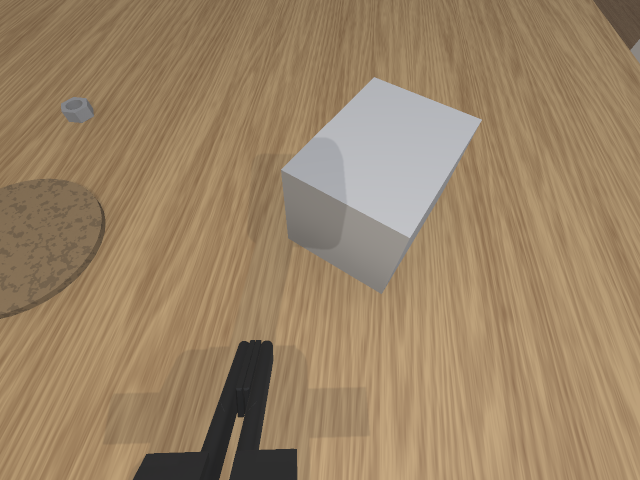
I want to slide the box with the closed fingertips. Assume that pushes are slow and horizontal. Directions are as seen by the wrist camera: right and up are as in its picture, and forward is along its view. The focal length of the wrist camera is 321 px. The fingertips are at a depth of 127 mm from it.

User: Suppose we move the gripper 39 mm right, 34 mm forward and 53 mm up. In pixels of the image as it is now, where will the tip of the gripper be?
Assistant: (347, 223)

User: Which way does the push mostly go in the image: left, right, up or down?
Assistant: up

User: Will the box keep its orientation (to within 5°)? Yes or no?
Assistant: Yes

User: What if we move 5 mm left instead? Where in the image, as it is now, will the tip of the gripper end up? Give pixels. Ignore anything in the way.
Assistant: (245, 351)

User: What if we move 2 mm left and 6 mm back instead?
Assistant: (249, 356)
